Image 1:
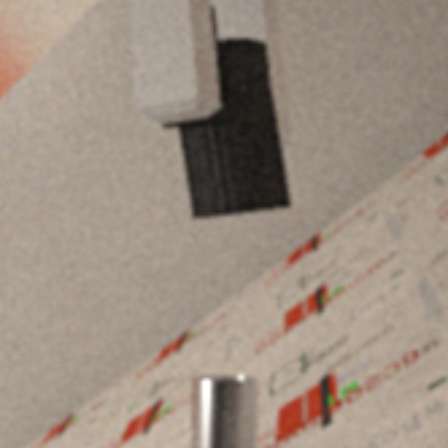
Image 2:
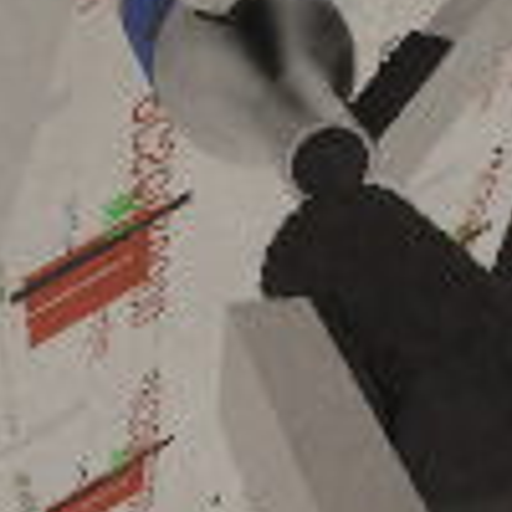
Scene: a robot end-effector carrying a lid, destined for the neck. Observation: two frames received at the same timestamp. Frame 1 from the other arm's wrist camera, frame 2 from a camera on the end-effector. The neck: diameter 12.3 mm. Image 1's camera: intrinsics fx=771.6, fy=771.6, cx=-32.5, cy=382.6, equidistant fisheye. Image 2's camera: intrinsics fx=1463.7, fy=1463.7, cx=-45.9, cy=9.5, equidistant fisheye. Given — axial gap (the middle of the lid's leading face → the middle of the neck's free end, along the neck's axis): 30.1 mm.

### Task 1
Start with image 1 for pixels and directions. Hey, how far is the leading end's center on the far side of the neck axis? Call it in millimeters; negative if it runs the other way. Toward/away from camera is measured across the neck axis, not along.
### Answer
6.0

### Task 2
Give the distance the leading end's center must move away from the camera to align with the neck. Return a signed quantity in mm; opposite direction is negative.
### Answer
-6.0

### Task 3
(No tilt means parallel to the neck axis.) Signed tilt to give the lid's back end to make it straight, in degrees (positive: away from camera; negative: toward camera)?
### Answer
+8°

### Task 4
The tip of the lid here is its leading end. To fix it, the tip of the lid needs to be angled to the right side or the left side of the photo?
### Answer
It needs to be angled to the left side.

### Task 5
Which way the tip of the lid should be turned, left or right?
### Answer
It should be turned to the left.
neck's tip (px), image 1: (225, 377)
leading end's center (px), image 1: (242, 213)
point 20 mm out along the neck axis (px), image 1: (224, 264)
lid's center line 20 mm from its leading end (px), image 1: (224, 107)
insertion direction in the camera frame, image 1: [0.01, 1.00, 0.06]
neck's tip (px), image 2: (330, 164)
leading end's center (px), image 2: (342, 264)
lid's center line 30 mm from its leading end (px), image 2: (484, 411)
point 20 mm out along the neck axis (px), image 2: (377, 228)
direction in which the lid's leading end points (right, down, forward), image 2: [-0.19, -0.28, 0.94]
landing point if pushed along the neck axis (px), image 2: (276, 162)
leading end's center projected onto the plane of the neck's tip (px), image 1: (245, 375)
